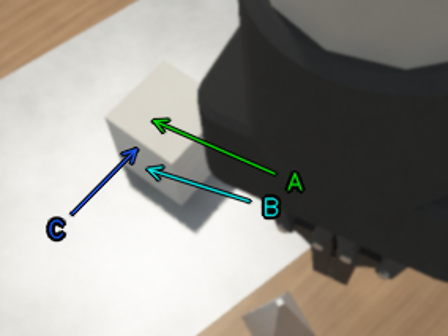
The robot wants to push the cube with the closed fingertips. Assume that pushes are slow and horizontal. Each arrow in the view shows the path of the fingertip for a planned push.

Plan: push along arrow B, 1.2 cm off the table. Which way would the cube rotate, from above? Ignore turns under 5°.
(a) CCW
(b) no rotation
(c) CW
c
